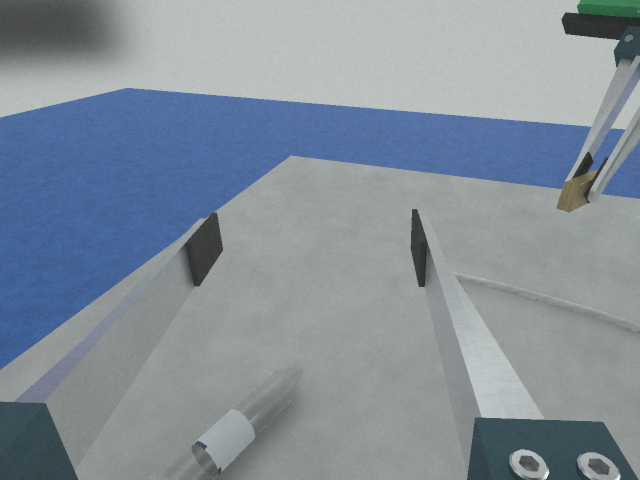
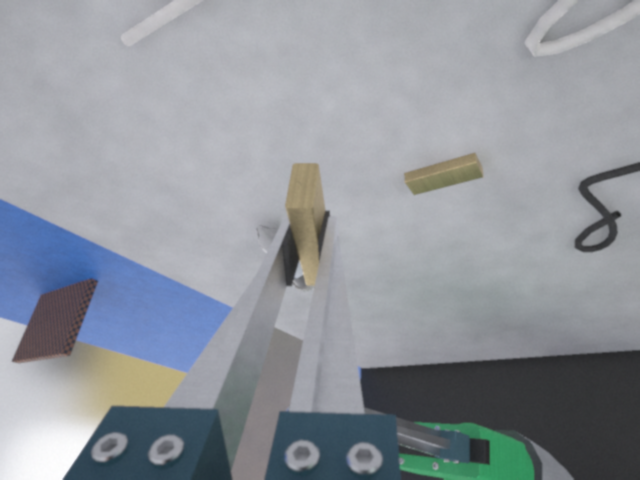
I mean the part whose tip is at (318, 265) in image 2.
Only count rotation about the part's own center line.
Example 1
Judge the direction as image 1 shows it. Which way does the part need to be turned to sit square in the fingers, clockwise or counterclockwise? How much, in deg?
3 degrees clockwise
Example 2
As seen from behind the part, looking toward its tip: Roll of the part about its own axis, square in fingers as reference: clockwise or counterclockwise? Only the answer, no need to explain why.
Clockwise
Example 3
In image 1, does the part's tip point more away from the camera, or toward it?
Toward
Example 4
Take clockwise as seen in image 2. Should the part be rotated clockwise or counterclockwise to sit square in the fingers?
Counterclockwise
